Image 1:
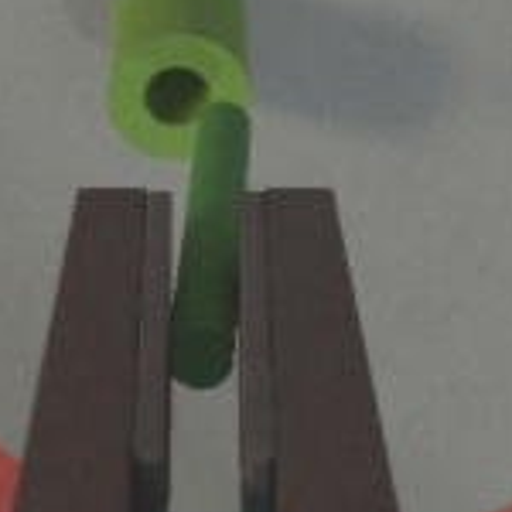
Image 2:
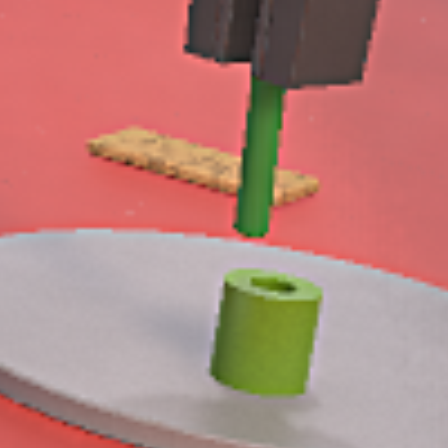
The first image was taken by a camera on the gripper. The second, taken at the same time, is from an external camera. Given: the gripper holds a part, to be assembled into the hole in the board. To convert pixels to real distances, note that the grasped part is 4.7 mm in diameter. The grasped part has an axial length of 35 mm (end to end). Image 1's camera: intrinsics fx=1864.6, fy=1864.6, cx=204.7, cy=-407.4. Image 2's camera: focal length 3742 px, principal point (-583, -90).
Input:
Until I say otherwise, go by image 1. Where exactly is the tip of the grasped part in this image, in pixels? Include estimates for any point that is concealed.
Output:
(224, 124)

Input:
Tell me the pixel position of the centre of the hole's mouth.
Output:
(177, 98)

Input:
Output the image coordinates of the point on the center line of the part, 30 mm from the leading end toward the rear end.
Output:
(204, 317)

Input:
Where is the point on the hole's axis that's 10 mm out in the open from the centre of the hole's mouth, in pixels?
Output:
(176, 163)

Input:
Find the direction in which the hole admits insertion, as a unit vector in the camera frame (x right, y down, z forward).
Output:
[0.00, -0.30, 0.95]

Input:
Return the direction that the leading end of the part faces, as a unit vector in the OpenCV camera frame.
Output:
[0.06, -0.17, 0.98]

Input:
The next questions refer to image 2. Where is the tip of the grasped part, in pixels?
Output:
(250, 231)

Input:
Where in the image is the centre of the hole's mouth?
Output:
(273, 284)

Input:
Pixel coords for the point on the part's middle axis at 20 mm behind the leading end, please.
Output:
(267, 94)

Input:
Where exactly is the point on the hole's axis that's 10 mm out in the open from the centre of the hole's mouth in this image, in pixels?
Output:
(285, 213)

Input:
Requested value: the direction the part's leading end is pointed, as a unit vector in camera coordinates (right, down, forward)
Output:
[-0.04, 0.94, 0.33]

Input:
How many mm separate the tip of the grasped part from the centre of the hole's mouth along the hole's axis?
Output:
6.3 mm

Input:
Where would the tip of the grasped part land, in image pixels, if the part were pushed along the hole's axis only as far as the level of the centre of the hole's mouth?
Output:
(243, 276)

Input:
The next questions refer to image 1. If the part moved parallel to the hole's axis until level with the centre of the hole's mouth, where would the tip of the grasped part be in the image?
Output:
(223, 84)

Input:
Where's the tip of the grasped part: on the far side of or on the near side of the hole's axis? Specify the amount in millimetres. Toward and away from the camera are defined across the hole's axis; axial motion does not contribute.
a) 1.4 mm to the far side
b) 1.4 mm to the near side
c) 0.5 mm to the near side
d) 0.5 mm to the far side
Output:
b

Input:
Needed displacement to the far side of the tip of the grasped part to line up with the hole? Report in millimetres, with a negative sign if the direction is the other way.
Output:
1.4

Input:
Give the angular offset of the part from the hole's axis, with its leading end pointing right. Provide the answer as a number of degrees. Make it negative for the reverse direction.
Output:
3

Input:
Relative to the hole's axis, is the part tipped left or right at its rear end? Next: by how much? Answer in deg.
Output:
left, 3°

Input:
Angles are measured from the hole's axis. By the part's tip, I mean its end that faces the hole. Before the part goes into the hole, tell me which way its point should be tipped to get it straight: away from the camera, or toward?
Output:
Toward

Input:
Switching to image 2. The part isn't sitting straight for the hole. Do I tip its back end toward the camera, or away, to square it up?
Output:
Away

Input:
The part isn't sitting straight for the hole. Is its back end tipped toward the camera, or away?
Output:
Toward
